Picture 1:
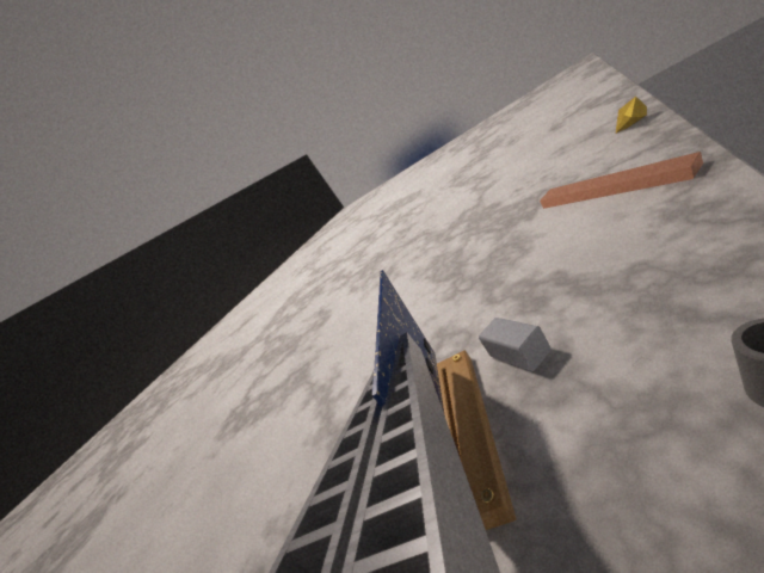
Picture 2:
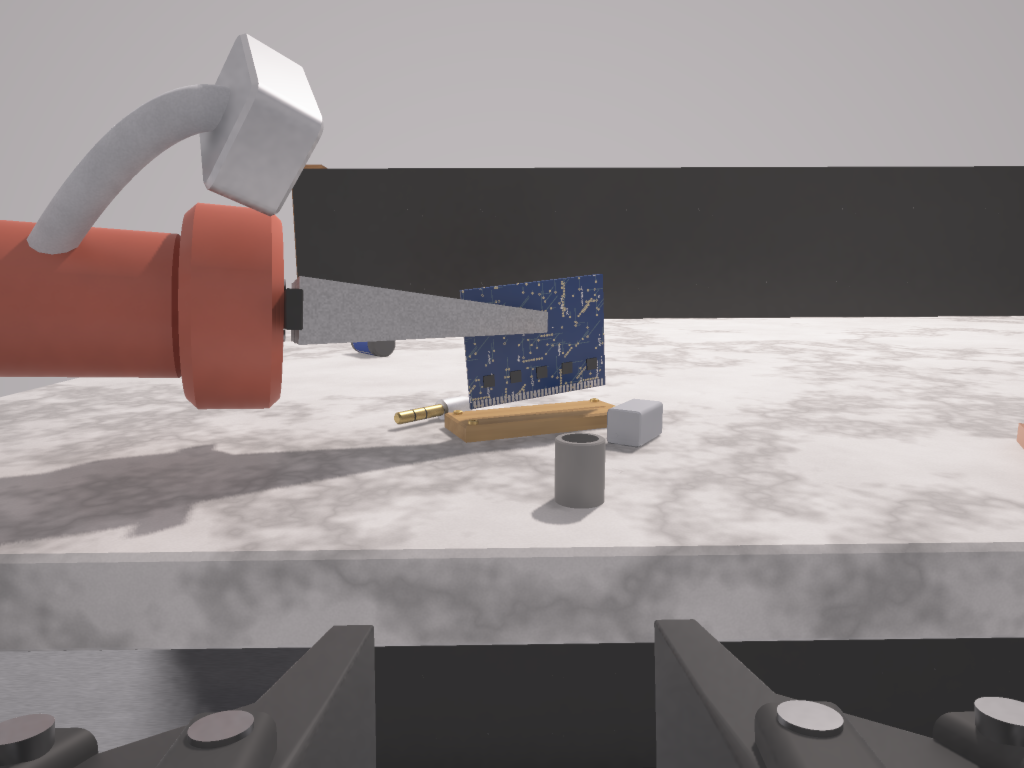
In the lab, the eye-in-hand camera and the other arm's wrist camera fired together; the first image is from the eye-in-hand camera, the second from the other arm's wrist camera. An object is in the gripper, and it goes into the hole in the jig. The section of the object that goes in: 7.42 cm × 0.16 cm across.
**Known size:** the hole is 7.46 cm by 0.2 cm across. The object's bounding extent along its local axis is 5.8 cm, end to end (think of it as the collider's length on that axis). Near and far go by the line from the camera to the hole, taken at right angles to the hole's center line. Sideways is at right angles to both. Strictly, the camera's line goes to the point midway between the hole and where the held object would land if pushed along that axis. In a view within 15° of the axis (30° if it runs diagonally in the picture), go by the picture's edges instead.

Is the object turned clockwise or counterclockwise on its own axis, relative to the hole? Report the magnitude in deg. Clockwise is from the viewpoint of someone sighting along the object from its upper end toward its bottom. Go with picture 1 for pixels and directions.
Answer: 1° clockwise

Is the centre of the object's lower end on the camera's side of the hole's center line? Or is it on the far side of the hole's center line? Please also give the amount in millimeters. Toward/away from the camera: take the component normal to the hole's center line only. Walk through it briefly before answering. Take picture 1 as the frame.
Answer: Picture 1: bottom at (442, 409), hole at (451, 420)
Picture 2: bottom at (540, 396), hole at (540, 412)
Let g be the gap along the axis, d the offset away from picture 1's camera, and s the offset to the right in picture 1
s ≈ -0.2 mm
In picture 1 it looks 6.1 mm out along the axis: 0.74 g + 0.68 d = 6.1
In picture 2 it looks 8.1 mm out along the axis: 0.98 g + 0.15 d - 0.14 s = 8.1
Solving: g = 8.2 mm, d = 0.0 mm
Answer: 0.0 mm

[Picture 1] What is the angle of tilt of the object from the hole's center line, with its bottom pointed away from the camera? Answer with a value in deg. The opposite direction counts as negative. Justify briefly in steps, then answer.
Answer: If it were straight, the object would be seen about 50° from end-on
It's seen about 42° from end-on
Its upper end leans 50 - 42 = 8° towards the camera, so its bottom points away from the camera
Answer: 8
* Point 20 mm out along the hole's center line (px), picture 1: (429, 392)
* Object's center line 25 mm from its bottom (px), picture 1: (417, 373)
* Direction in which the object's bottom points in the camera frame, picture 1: [0.47, 0.75, 0.47]
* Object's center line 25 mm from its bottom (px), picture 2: (537, 348)
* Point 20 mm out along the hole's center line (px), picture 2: (540, 373)
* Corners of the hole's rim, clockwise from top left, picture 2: (472, 418), (601, 406), (603, 407), (473, 419)
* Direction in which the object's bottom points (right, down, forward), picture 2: [0.06, 0.96, 0.28]
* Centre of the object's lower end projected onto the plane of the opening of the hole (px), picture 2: (539, 412)
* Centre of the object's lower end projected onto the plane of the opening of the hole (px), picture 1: (451, 420)

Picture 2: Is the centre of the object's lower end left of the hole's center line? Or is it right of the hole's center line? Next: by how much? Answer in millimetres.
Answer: 0.1 mm left

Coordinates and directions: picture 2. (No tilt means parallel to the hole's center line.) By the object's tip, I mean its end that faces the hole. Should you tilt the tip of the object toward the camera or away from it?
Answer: toward

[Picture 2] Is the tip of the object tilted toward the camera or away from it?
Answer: away
